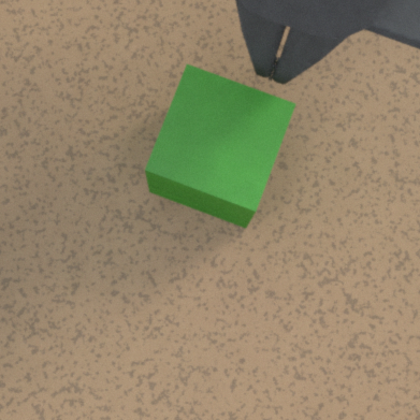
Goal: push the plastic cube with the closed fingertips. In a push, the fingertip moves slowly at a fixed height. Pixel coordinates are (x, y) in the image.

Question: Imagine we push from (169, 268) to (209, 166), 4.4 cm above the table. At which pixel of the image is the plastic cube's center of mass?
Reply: (218, 150)

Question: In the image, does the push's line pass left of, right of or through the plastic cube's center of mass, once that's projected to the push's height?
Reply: Through it

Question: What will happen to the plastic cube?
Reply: It slides along with almost no turn.
